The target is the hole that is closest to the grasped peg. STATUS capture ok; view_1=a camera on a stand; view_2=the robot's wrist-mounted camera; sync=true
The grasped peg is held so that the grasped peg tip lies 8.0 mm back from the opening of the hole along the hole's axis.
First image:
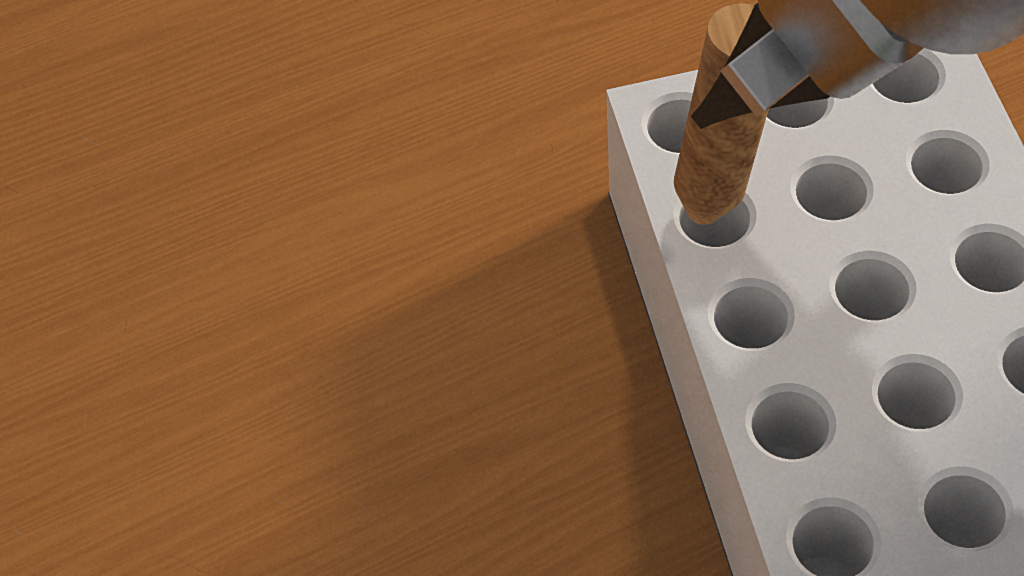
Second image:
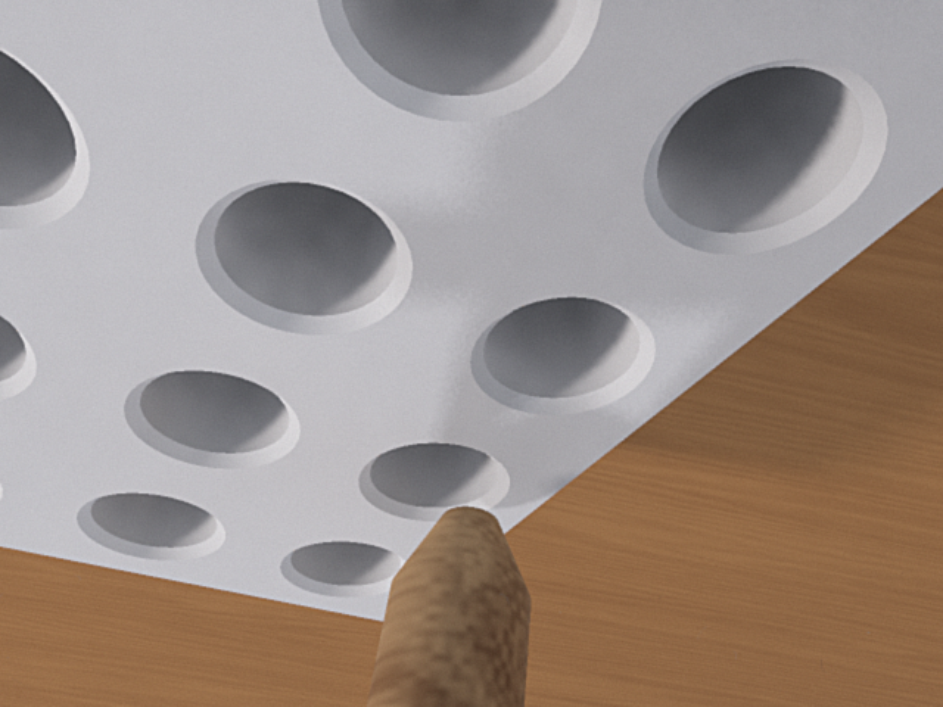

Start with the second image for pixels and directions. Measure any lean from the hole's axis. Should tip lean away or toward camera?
toward

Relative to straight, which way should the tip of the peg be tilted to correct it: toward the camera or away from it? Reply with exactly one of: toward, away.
toward

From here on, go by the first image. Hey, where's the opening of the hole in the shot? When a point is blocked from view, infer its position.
(714, 214)

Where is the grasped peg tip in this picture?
(702, 212)

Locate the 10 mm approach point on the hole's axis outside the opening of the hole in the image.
(715, 197)

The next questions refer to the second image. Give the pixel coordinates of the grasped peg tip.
(470, 522)

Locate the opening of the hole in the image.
(434, 485)

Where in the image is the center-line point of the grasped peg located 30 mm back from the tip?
(448, 690)

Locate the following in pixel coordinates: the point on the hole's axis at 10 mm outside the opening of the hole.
(433, 533)

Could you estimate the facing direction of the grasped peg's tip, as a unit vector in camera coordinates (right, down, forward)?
[0.11, -0.73, 0.68]

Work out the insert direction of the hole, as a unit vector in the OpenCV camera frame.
[-0.02, -0.76, 0.64]

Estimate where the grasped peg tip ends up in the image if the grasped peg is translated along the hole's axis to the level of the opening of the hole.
(469, 483)

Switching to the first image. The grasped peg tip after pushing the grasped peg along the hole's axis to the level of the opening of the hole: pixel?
(702, 226)
